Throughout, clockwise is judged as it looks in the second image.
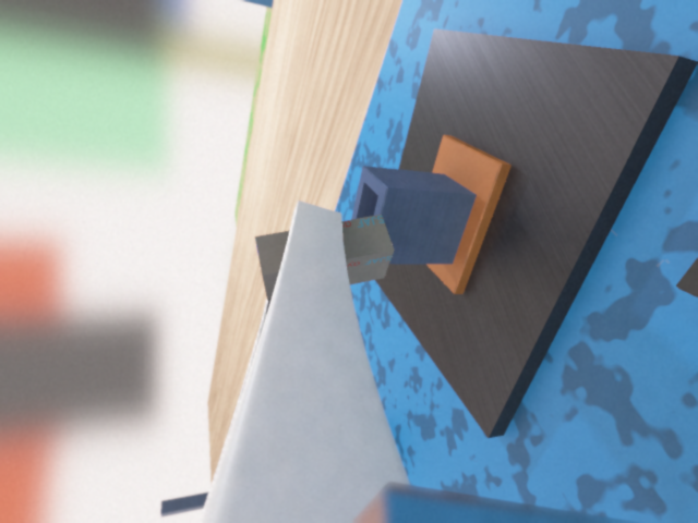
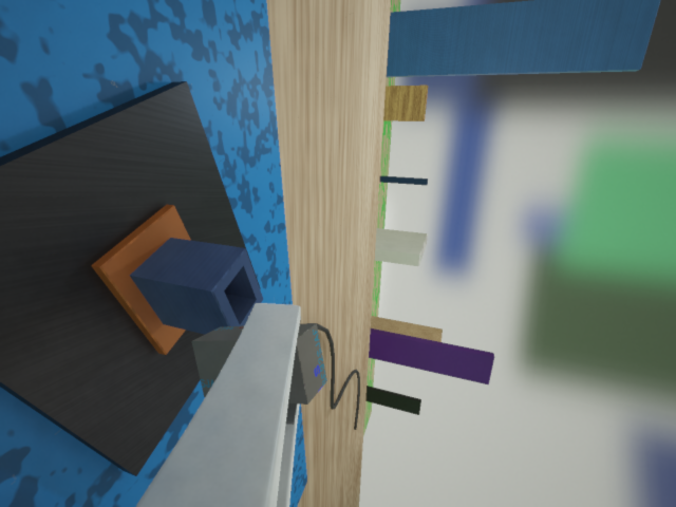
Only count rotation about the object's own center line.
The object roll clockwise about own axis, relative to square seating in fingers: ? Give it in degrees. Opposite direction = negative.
18
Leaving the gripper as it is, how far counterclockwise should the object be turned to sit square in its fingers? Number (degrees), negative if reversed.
18
